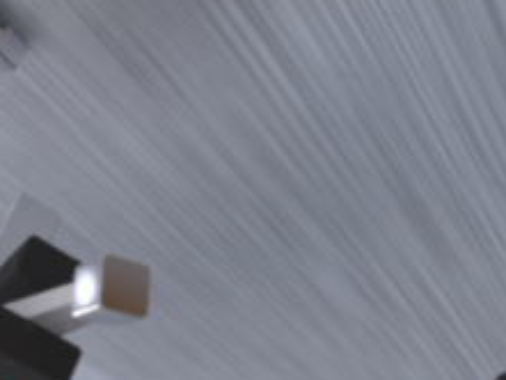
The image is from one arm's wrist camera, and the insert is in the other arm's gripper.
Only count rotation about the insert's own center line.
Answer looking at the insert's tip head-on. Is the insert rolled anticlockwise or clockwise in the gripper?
anticlockwise

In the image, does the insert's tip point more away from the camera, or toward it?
toward

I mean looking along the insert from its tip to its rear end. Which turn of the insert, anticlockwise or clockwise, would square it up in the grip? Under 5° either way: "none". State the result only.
clockwise
